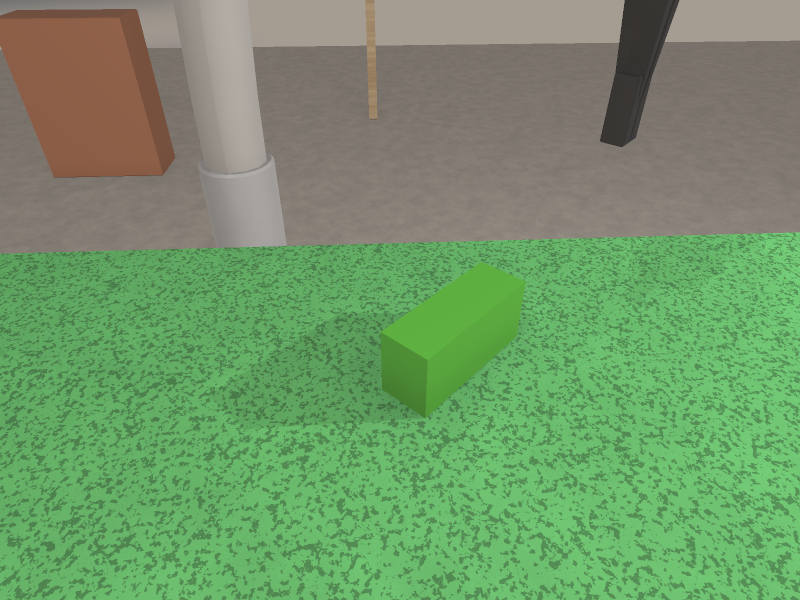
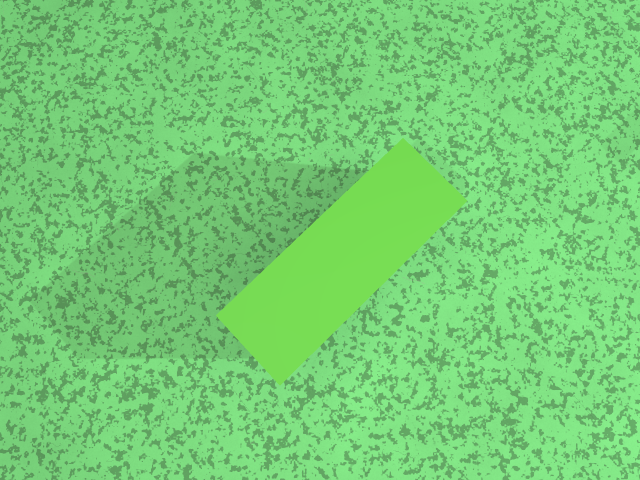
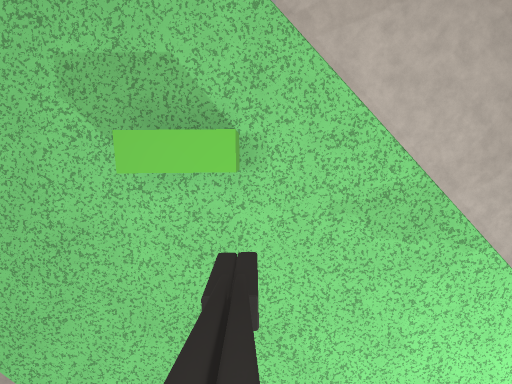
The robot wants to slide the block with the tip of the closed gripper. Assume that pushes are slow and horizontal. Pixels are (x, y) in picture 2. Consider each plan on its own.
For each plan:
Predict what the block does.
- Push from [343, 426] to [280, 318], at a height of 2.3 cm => It slides, and turns clockwise by about 20° (seen from above).
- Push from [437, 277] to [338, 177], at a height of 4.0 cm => It slides, and turns counterclockwise by about 50° (seen from above).
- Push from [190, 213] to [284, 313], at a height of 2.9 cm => It slides, and turns counterclockwise by about 20° (seen from above).
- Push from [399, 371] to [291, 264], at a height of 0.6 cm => It slides, and turns clockwise by about 40° (seen from above).
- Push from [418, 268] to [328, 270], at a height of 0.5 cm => It slides along with almost no turn.
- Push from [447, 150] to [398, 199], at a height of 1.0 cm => It slides along with almost no turn.
